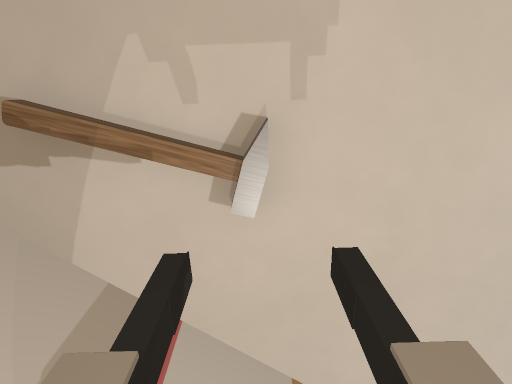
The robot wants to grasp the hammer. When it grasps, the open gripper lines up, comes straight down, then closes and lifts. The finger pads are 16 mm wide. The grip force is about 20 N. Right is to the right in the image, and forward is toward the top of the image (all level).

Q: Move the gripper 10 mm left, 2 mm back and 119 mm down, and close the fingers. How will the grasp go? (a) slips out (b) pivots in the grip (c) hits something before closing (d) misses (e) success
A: e

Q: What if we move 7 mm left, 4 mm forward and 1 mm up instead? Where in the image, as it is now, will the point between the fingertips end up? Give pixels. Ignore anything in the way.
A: [244, 256]

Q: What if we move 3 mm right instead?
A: [268, 263]
